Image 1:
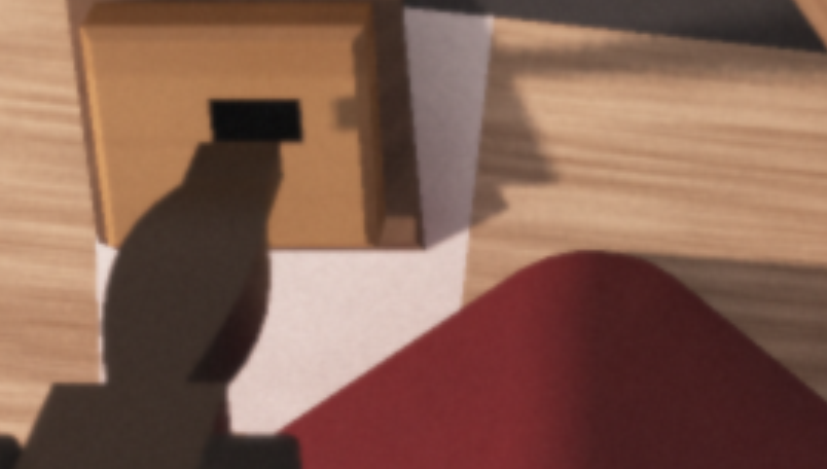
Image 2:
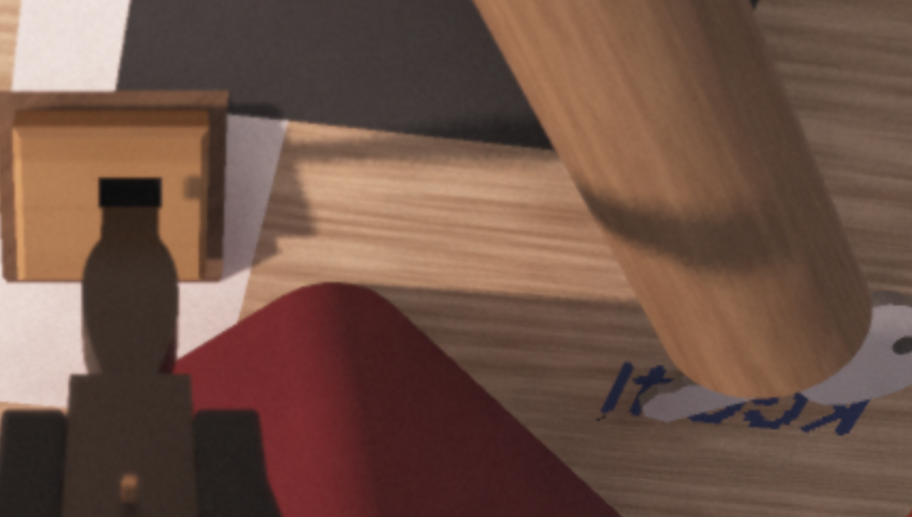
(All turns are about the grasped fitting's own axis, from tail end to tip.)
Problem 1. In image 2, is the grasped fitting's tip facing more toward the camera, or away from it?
away

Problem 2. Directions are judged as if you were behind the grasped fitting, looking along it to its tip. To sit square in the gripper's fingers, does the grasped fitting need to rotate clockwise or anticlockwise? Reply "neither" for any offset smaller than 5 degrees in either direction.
neither
